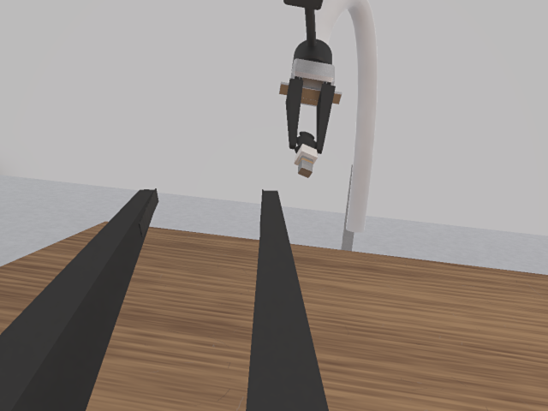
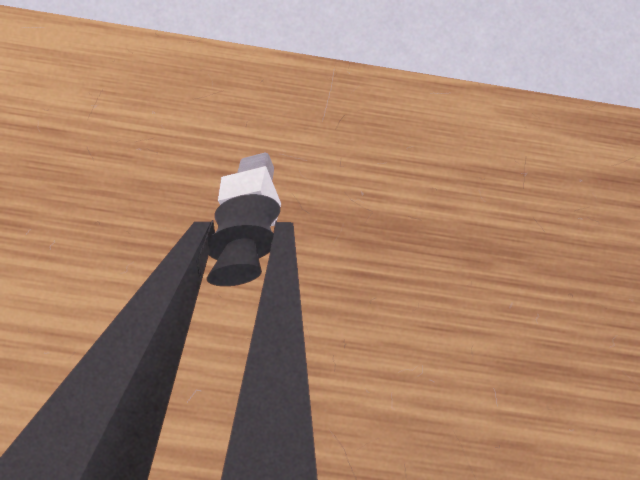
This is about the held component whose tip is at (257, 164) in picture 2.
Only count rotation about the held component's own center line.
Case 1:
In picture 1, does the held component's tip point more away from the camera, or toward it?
Toward
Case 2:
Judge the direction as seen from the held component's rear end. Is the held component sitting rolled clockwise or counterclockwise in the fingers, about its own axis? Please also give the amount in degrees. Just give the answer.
16° counterclockwise
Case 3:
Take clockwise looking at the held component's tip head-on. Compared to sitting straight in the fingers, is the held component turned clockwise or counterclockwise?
Clockwise
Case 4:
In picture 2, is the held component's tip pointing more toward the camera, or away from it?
Away
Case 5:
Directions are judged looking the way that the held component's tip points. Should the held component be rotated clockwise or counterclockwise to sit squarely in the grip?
Clockwise
